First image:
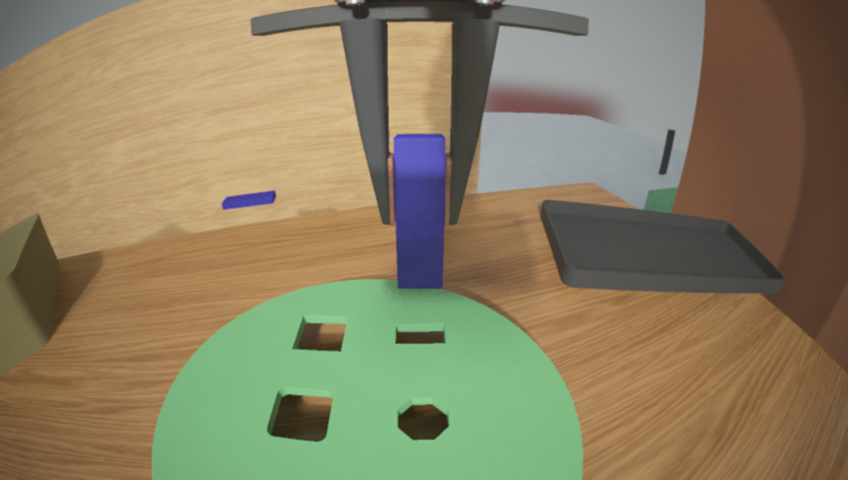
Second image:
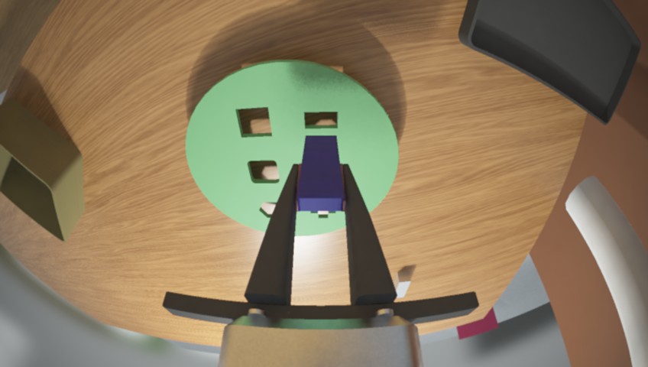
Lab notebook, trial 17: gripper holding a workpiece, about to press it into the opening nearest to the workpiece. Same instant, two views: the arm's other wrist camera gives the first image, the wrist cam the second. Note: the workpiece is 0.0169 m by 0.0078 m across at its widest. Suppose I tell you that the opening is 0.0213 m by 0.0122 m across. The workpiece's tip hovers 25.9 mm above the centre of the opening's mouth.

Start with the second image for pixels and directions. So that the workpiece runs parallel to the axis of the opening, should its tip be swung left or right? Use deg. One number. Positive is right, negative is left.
0

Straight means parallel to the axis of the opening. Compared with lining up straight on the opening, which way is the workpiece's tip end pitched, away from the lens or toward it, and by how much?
Away from the lens, 9°

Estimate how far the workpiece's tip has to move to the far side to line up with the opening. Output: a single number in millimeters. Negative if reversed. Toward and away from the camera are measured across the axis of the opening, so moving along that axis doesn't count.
0.9
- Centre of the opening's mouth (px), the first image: [420, 333]
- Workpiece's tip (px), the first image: [420, 285]
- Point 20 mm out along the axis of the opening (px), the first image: [420, 298]
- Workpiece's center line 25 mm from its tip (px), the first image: [419, 223]
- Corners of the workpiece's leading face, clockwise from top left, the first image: [401, 281], [439, 281], [440, 288], [400, 289]
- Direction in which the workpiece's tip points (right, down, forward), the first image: [0.01, 0.93, 0.36]
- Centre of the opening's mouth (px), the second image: [321, 120]
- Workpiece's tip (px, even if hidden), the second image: [321, 141]
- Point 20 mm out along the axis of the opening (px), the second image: [321, 136]
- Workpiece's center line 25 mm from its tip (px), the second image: [320, 162]
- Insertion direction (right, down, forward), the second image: [0.00, -0.66, 0.75]
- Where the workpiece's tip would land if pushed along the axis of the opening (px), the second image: [321, 119]
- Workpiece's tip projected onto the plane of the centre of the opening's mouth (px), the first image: [420, 332]
